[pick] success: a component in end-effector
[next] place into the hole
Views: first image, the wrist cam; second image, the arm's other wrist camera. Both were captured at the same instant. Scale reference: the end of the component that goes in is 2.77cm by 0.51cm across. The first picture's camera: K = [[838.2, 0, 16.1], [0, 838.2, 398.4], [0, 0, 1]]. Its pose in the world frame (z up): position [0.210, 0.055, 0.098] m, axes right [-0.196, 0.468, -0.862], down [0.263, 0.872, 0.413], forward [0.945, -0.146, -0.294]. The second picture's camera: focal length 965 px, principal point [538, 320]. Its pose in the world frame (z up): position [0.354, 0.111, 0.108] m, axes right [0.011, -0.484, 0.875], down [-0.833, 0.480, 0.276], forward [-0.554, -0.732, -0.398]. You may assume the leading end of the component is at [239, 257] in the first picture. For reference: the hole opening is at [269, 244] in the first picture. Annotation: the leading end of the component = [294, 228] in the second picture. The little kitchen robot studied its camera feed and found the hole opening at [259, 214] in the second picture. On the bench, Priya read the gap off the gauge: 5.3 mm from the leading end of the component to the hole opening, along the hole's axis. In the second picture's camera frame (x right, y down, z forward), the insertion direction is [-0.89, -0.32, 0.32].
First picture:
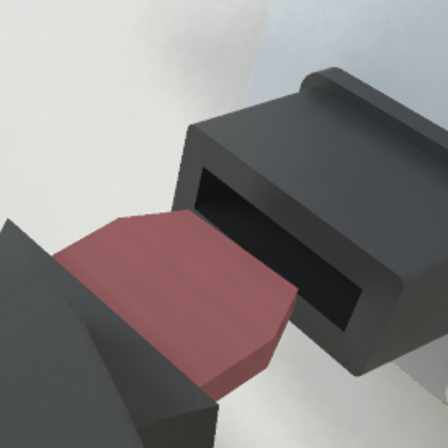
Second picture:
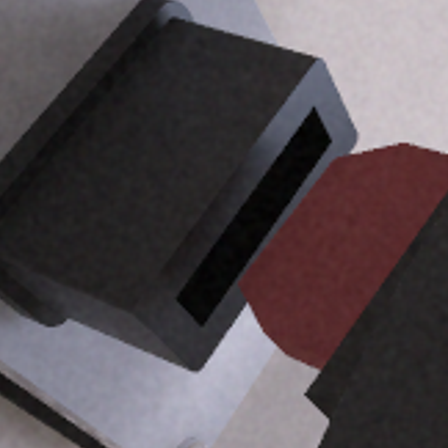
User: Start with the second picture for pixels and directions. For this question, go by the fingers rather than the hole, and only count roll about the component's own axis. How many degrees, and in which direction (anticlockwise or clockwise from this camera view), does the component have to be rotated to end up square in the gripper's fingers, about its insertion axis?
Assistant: 4°, clockwise
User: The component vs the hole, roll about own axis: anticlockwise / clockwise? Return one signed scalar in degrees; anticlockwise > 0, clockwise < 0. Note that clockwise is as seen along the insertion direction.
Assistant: 0
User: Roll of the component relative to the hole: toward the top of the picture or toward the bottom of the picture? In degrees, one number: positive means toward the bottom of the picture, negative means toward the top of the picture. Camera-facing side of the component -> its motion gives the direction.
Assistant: 0
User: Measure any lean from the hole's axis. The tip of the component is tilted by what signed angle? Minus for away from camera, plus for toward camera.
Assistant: -10°
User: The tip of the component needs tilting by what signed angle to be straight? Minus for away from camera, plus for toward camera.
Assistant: +10°
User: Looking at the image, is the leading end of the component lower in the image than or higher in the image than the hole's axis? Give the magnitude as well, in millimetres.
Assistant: 0 mm
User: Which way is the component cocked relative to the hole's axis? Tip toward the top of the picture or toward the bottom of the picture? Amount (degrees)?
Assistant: 0 deg
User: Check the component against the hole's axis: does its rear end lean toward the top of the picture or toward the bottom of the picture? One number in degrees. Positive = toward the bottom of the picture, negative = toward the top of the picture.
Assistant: 0
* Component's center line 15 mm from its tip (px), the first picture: [147, 314]
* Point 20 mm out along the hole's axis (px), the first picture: [145, 292]
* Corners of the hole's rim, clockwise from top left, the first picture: [203, 166], [362, 289], [344, 332], [193, 208]
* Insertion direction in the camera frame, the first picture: [0.86, -0.36, 0.36]
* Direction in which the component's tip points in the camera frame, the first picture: [0.82, -0.50, 0.27]
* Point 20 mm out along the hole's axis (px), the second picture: [401, 264]
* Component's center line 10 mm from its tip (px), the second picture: [357, 249]
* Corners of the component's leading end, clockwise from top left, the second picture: [334, 157], [347, 177], [253, 300], [237, 283]
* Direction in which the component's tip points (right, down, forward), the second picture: [-0.82, -0.29, 0.48]
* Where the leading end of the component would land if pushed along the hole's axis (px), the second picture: [258, 215]
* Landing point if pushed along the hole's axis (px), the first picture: [270, 245]
